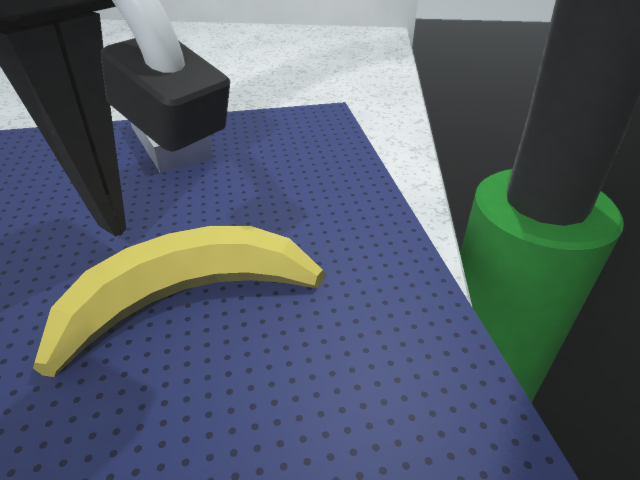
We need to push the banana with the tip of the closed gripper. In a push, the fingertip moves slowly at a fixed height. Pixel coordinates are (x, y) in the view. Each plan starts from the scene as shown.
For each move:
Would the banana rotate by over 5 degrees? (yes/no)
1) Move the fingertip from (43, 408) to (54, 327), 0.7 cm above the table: yes
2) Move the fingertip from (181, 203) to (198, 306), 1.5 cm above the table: yes
